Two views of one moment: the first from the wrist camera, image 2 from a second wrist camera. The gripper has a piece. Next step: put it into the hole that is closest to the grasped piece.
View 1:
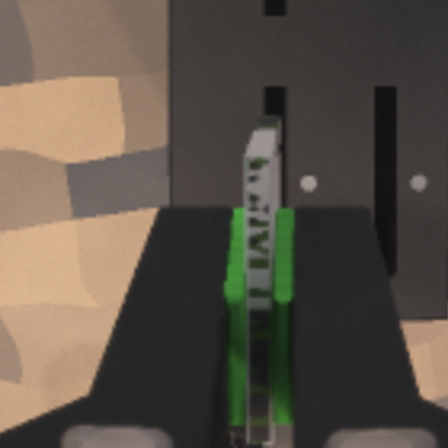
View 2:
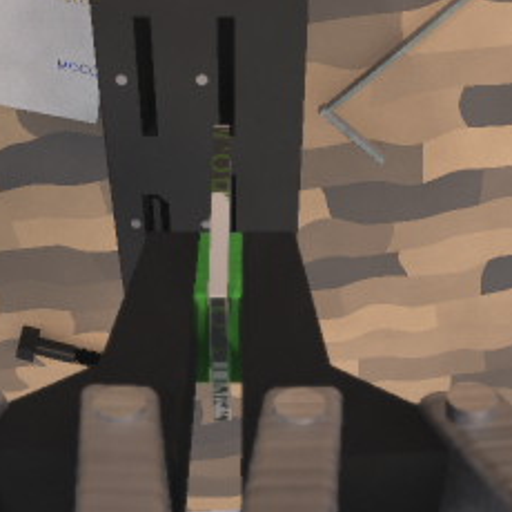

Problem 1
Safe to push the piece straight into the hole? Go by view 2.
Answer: Yes. It's lined up and straight, so push it straight in.
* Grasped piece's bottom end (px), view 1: [270, 228]
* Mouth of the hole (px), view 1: [275, 182]
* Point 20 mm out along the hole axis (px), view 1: [272, 210]
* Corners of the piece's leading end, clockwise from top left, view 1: [260, 114], [280, 114], [280, 337], [260, 337]
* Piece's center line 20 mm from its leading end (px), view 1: [264, 270]
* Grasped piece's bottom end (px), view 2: [223, 191]
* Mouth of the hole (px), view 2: [226, 78]
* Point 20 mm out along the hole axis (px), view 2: [224, 148]
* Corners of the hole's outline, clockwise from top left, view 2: [216, 16], [234, 16], [235, 136], [219, 136]
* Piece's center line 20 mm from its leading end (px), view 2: [221, 291]
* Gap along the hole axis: 30 mm
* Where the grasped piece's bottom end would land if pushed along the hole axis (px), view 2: [226, 78]
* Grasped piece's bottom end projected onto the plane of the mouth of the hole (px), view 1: [275, 183]
